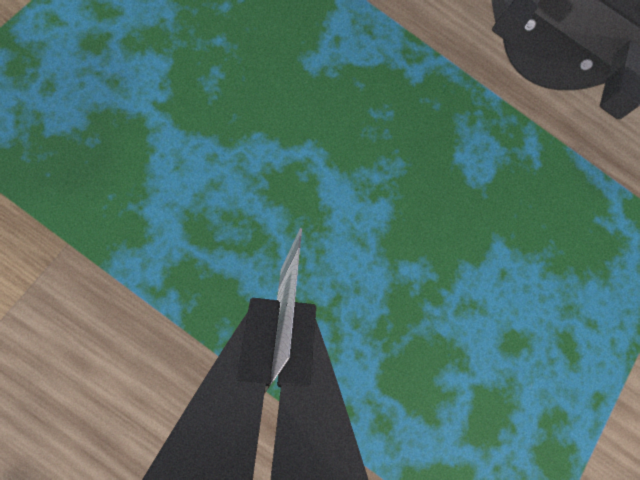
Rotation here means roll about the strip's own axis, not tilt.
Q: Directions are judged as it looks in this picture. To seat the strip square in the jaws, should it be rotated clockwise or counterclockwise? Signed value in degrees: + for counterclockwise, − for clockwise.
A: 12.7

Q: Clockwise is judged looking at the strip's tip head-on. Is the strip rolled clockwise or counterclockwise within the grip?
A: counterclockwise

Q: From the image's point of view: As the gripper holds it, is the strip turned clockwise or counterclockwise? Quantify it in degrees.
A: clockwise, 12.7 degrees

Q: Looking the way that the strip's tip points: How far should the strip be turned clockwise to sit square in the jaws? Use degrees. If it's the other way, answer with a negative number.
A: -12.7

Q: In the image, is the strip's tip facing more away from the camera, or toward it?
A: away
